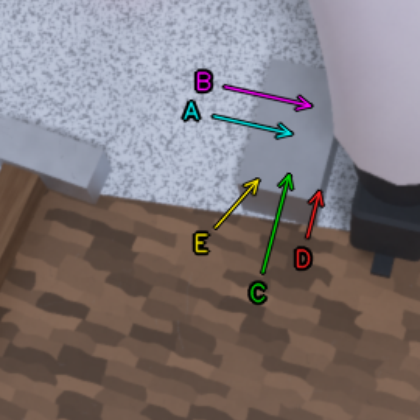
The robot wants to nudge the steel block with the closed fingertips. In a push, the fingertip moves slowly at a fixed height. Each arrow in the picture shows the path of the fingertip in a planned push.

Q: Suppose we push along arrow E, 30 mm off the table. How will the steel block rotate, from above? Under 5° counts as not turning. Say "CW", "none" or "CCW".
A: none
